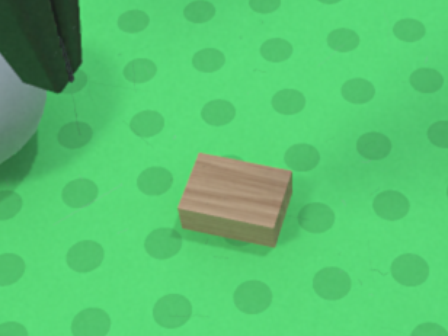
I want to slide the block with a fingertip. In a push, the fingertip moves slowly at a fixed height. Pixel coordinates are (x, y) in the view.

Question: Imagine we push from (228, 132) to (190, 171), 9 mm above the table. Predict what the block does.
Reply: It slides, and turns counterclockwise by about 30° (seen from above).
